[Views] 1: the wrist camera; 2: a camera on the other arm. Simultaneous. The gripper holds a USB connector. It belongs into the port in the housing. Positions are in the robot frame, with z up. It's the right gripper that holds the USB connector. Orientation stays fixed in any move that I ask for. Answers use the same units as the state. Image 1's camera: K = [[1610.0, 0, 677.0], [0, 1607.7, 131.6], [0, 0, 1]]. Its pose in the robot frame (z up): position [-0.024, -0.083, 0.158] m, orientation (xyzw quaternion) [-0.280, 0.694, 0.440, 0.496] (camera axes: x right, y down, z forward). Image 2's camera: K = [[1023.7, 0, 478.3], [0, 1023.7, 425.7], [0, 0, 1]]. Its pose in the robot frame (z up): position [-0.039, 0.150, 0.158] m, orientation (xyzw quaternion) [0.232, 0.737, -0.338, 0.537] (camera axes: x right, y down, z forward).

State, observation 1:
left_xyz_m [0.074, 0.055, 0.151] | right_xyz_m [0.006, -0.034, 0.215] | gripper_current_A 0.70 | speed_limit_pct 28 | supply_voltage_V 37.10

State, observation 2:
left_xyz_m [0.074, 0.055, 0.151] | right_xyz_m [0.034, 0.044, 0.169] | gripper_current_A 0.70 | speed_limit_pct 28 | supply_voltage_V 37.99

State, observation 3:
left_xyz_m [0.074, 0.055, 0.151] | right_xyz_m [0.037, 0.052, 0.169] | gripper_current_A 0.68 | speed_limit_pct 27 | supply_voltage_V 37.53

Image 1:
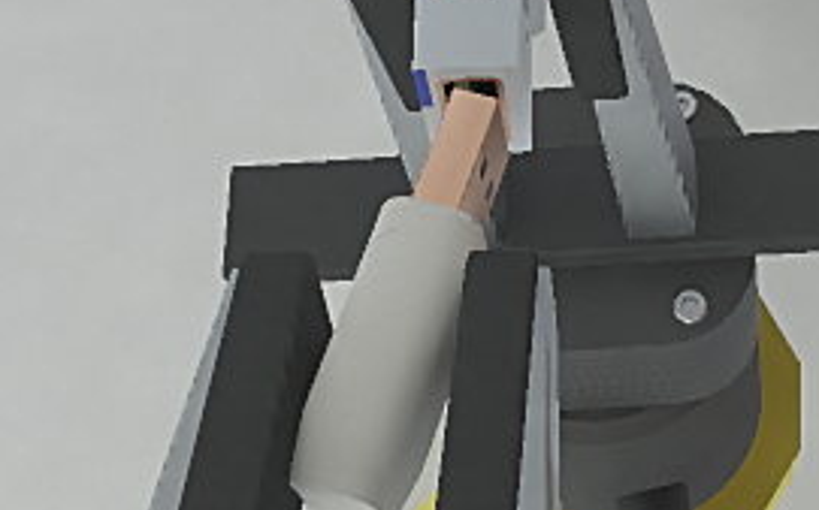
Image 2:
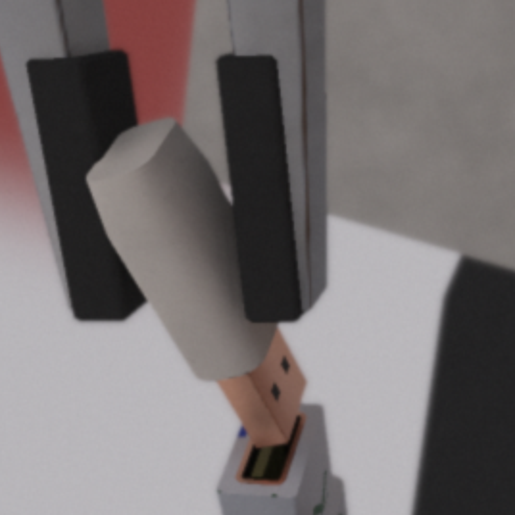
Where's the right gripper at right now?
[0.037, 0.052, 0.169]
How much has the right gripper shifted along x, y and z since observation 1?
[0.031, 0.086, -0.046]
